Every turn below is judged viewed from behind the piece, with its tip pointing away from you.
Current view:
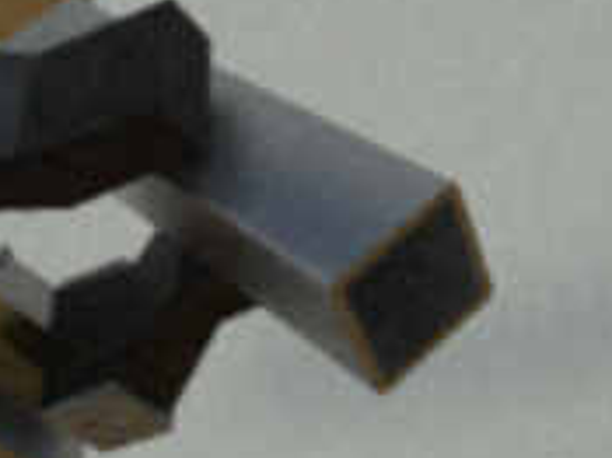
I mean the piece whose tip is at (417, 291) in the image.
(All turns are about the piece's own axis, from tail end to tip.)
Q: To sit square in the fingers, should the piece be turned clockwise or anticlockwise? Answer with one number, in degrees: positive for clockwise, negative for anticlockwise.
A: 16
